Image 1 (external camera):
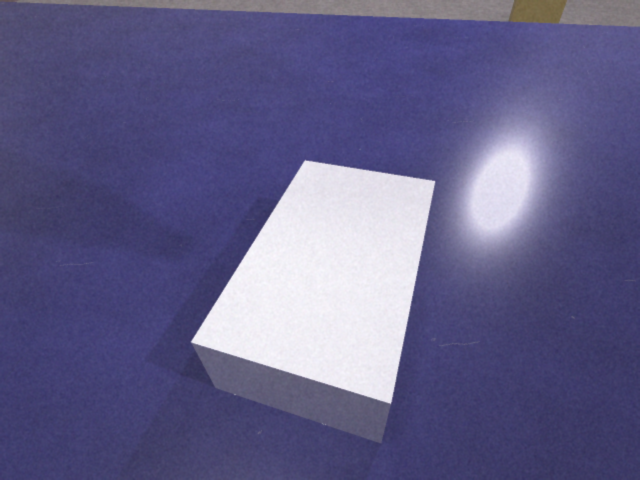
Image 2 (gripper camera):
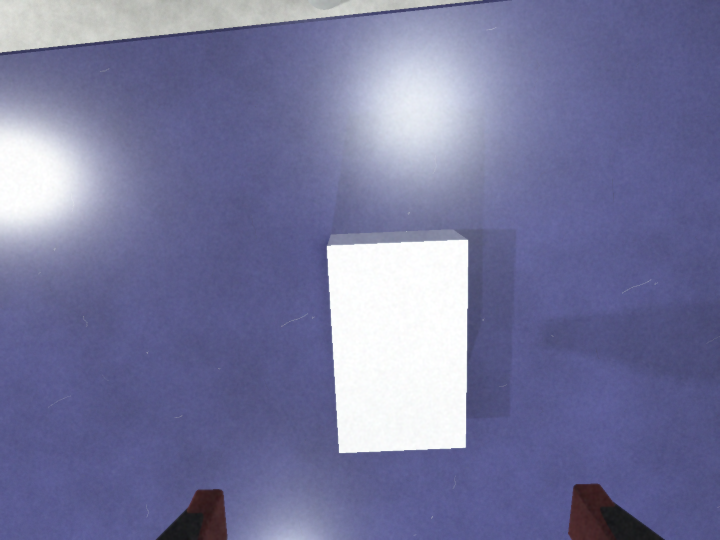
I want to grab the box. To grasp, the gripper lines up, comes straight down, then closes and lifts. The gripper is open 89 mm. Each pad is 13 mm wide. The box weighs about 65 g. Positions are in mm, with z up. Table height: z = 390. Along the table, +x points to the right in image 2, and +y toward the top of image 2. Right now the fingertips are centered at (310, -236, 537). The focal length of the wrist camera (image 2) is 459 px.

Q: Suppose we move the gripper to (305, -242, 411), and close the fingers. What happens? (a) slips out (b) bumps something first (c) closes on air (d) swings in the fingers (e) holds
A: b

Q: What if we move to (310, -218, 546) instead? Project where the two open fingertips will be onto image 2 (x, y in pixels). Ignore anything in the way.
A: (210, 474) and (594, 468)

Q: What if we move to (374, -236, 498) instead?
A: (445, 427) and (704, 423)
